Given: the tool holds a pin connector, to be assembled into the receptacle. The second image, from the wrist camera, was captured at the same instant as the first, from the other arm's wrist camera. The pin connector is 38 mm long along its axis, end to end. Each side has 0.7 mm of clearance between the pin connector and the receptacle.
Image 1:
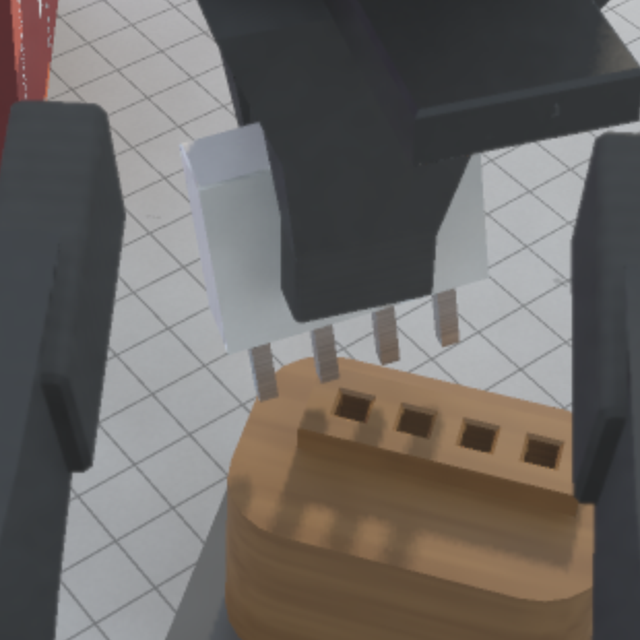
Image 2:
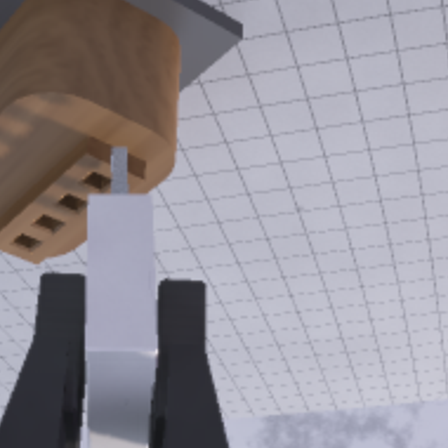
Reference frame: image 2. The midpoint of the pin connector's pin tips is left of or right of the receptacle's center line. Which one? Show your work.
Leading end at (118, 205), receptacle at (59, 214)
Gap along the axis ≈ 2.9 mm
Pushed straight in, it lands at (119, 190)
Its miss has a component of 57.2 px right
Scale that way ≈ 5.97 px/mm
Offset = 57.2 / 5.97 = 9.6 mm
Answer: right
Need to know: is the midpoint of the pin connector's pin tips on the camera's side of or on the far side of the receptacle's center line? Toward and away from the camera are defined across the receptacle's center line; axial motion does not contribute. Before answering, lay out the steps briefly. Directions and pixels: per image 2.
Image 2: leading end at (118, 205), receptacle at (59, 214)
Image 1: leading end at (358, 365), receptacle at (446, 428)
Let g be the gap along the axis, d the offset away from image 2's camera, and s the offset to the right in image 2
s ≈ 9.6 mm
In image 2 it looks -2.8 mm out along the axis: 0.84 g + 0.55 d - 0.02 s = -2.8
In image 1 it looks -12.0 mm across the axis (right is positive): 0.93 d - 0.36 s = -12.0
Solving: g = 2.9 mm, d = -9.2 mm
Answer: camera's side
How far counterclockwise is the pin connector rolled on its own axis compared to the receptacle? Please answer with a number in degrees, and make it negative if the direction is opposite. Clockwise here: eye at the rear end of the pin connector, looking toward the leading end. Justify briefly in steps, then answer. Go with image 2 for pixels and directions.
Across its leading end, its midline runs from (111, 205) to (125, 205)
Matched to the receptacle, that would run from (112, 202) to (124, 207)
So it's rolled about 33° counterclockwise
Answer: 33
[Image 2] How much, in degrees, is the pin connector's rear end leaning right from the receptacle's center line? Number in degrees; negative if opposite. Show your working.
Leading end at (118, 205)
30 mm back along its center line: (119, 363)
If it were straight, that would be at (103, 374)
The difference has a component of 13.8 px right
At about 6.92 px/mm, that's 13.8 / 6.92 = 2.0 mm
Its rear end leans asin(2.0 / 30) = 4° that way, so its leading end points left
Answer: 4
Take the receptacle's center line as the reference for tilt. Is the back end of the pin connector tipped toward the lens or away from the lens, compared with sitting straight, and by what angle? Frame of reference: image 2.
Toward the lens, 8°
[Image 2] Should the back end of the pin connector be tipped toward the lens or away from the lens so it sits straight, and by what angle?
Away from the lens, 8°
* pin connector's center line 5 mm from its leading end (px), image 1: (354, 337)
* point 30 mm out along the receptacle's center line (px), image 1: (468, 253)
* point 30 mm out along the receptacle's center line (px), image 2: (39, 374)
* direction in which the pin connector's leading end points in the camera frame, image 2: [0.00, -0.79, 0.62]
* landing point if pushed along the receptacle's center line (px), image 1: (356, 381)
